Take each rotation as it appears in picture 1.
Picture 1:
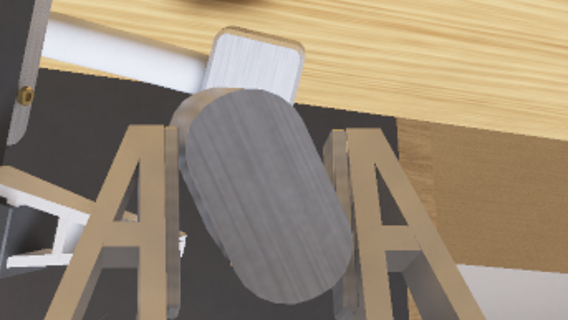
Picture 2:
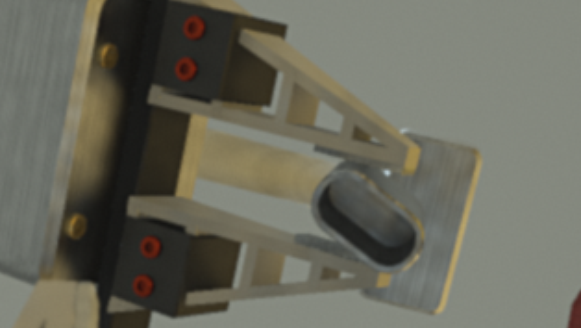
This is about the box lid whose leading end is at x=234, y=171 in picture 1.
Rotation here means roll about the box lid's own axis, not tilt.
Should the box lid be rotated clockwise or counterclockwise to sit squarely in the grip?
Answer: clockwise
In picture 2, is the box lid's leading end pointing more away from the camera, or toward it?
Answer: toward
